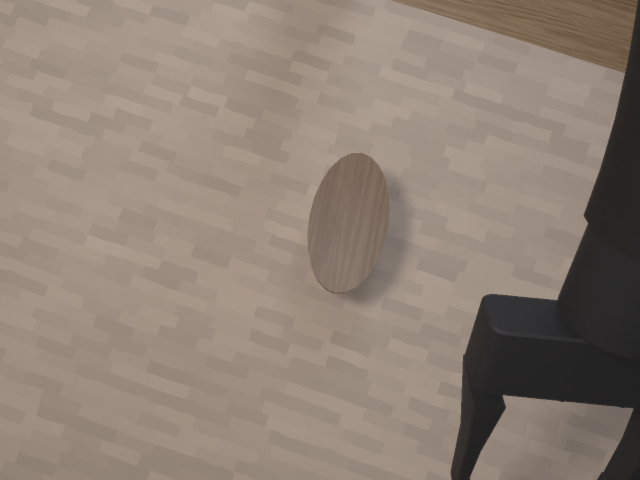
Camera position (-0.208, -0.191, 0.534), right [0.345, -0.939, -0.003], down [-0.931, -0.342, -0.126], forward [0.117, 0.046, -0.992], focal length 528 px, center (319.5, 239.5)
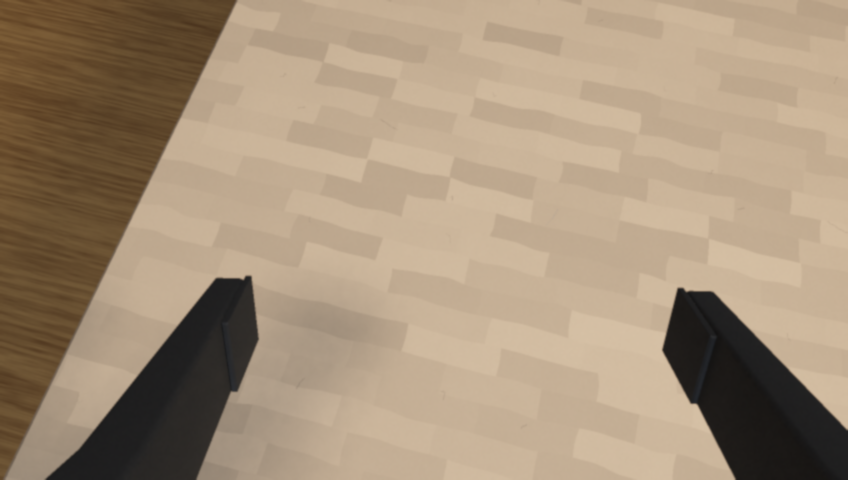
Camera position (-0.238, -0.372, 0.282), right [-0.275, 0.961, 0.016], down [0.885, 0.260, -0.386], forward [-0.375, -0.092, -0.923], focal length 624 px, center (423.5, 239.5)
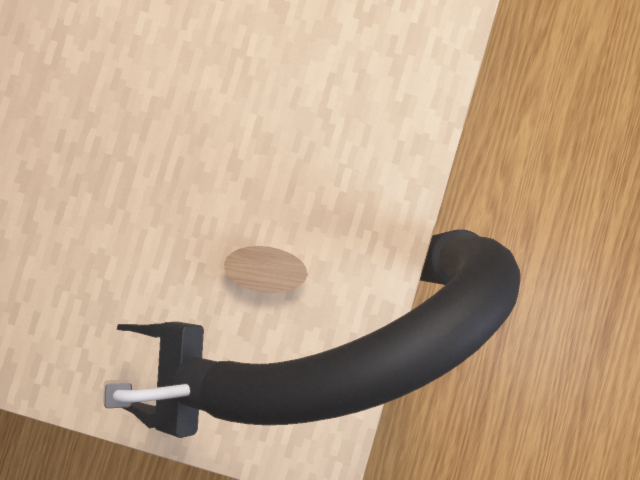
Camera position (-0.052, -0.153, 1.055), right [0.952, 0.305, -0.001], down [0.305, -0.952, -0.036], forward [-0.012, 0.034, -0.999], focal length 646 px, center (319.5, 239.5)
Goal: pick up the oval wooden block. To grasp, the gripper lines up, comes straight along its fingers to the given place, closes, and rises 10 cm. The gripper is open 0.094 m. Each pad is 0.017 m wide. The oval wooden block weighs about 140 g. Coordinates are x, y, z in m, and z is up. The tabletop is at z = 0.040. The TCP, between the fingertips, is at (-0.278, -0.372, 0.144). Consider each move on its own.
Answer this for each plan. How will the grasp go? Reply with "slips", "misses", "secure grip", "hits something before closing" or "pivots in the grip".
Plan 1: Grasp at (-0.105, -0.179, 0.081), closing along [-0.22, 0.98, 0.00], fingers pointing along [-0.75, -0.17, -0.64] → slips
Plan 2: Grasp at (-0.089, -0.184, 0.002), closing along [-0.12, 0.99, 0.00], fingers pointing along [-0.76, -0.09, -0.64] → hits something before closing
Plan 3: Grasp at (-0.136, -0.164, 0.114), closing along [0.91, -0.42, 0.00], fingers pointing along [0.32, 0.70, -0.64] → misses
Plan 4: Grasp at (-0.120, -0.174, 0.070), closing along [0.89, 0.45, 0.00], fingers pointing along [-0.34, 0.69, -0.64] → hits something before closing
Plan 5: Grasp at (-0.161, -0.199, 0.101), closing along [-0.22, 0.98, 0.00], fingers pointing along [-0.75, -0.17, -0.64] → misses
